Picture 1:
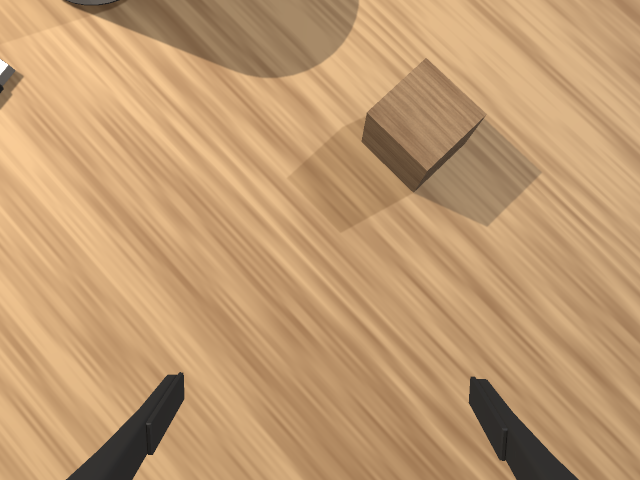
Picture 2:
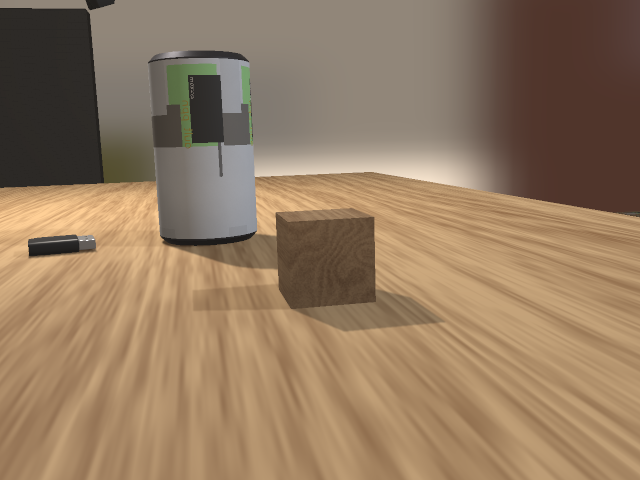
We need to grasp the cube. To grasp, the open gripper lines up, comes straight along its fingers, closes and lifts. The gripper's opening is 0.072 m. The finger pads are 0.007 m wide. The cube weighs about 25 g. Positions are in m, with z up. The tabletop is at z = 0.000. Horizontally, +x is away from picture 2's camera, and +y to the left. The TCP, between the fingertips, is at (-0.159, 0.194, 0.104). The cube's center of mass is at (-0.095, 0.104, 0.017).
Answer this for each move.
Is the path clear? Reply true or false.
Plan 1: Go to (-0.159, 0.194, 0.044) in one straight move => true
